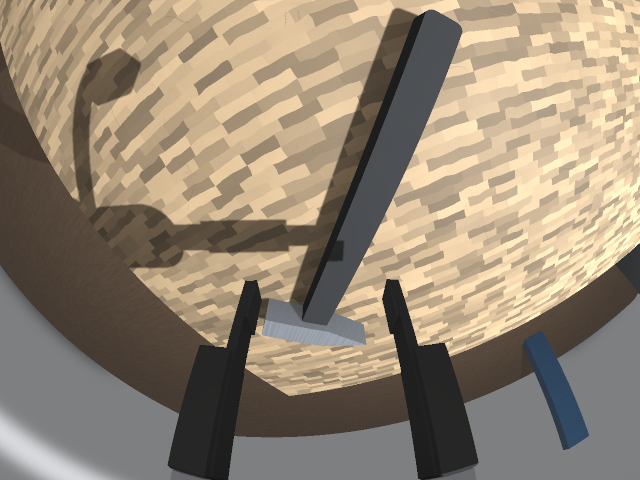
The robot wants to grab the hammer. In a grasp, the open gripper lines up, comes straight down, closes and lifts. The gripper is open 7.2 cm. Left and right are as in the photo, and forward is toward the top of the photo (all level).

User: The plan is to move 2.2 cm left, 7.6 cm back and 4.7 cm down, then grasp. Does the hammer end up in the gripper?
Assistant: Yes
